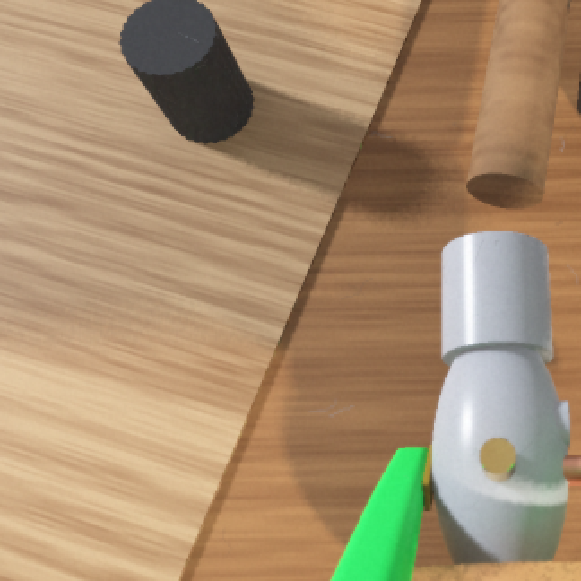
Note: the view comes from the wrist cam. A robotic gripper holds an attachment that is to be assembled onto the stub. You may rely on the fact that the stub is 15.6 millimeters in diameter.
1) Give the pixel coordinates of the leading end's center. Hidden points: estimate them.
[495, 252]
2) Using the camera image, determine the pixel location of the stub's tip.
[504, 191]
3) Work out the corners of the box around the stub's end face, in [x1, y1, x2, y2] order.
[466, 173, 543, 208]
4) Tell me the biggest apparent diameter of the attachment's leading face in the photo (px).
105 px
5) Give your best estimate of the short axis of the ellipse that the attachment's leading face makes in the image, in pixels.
41 px
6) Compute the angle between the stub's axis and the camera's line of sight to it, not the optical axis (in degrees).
64°
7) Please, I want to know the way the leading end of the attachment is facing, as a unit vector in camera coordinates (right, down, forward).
[-0.03, -0.93, 0.37]
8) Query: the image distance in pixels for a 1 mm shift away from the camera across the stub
2.2
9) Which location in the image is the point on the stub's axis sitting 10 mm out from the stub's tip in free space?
[497, 237]
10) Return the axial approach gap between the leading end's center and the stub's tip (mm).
13.3 mm
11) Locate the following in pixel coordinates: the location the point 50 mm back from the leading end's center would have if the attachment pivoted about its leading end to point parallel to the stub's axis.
[453, 513]
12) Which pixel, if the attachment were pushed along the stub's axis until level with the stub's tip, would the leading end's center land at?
[504, 191]
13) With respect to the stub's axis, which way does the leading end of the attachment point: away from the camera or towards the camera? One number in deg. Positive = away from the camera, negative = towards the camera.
1
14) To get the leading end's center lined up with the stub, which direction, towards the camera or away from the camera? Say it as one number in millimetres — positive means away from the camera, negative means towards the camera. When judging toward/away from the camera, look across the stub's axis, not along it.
0.0
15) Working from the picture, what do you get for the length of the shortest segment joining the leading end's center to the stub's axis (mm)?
0.0 mm
